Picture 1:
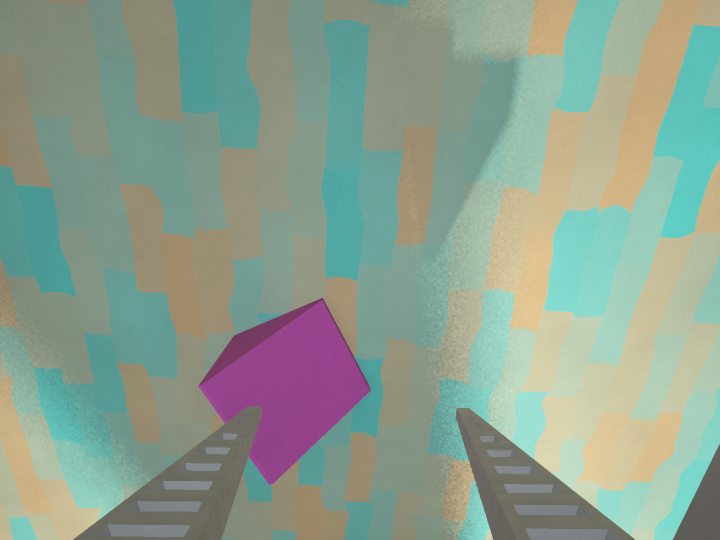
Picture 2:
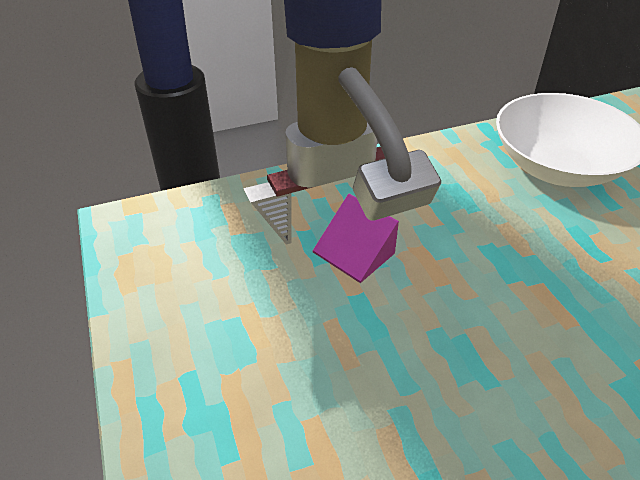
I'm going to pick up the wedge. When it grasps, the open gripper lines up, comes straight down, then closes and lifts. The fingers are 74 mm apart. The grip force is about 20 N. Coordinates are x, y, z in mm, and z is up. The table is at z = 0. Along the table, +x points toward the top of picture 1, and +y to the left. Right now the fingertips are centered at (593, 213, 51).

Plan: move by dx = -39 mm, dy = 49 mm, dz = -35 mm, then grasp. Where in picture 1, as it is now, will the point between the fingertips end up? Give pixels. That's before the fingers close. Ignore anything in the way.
(263, 426)

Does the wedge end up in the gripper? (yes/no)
no
